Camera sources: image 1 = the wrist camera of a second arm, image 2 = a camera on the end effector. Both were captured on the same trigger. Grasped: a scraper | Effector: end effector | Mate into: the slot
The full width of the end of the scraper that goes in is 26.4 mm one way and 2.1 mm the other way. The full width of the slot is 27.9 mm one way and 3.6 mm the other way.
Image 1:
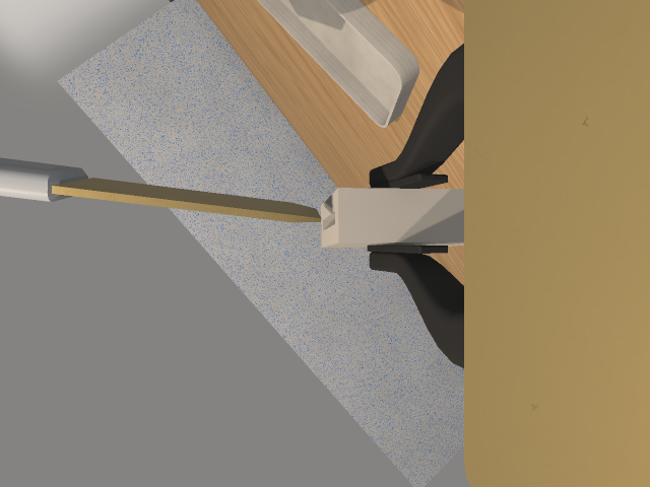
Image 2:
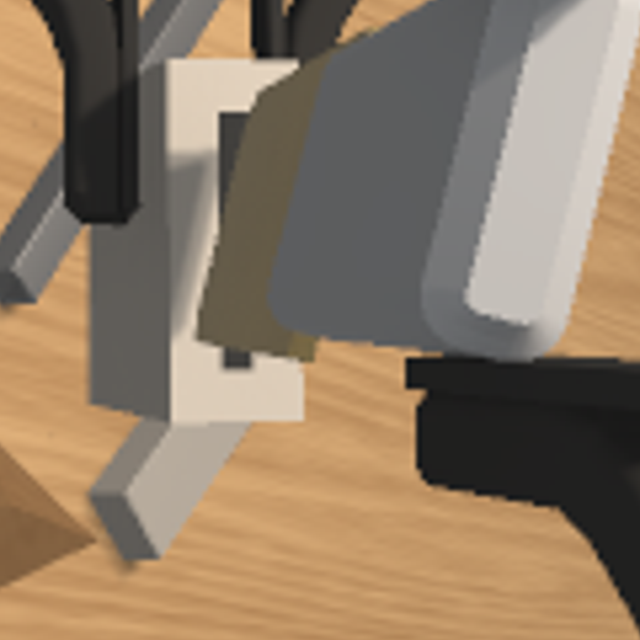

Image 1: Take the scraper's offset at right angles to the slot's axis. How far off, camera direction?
1.8 mm too close to the camera.
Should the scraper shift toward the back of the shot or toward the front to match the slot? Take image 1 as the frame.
Toward the back
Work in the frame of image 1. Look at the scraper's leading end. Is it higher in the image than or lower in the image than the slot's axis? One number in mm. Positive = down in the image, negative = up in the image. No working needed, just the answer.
-2.1
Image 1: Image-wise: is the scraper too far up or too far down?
Too far up
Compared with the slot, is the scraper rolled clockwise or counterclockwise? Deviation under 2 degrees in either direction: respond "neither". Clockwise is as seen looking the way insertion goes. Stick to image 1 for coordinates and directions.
clockwise
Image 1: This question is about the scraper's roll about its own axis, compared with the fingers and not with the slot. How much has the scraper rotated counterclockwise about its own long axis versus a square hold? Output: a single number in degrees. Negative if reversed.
-15.0
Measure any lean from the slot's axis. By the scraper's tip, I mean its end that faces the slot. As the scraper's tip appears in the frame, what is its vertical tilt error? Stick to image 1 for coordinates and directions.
Tip tilted down
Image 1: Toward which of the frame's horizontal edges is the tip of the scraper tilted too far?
Toward the bottom edge
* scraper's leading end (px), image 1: (318, 214)
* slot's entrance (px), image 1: (328, 221)
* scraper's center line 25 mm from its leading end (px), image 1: (234, 204)
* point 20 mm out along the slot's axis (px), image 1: (262, 222)
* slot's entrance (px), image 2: (235, 240)
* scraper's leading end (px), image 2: (225, 221)
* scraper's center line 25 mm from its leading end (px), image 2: (259, 213)
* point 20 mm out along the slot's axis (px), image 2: (286, 236)
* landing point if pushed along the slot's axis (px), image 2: (218, 222)
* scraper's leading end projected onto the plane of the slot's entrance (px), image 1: (329, 214)
